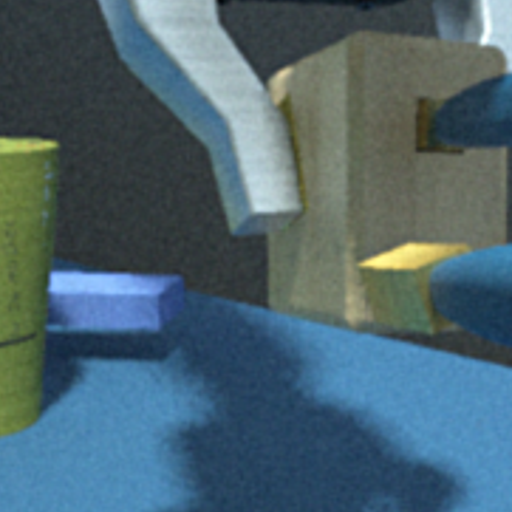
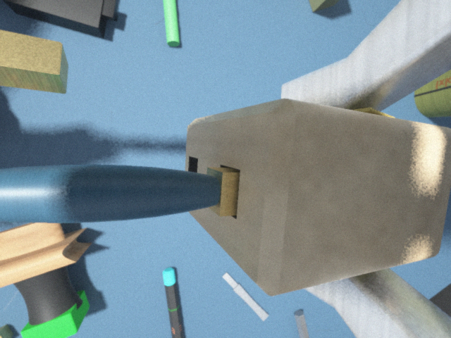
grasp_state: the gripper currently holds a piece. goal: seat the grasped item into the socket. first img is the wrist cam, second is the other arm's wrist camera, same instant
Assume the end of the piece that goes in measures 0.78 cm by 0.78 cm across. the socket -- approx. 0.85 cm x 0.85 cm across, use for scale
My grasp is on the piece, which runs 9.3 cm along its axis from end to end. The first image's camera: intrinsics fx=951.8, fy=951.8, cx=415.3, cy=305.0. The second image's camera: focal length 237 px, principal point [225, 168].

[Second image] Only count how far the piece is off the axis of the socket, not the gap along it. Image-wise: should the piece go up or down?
Down
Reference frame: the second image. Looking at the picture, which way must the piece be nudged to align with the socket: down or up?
Down
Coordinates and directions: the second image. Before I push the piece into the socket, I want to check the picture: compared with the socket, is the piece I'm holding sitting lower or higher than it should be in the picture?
higher
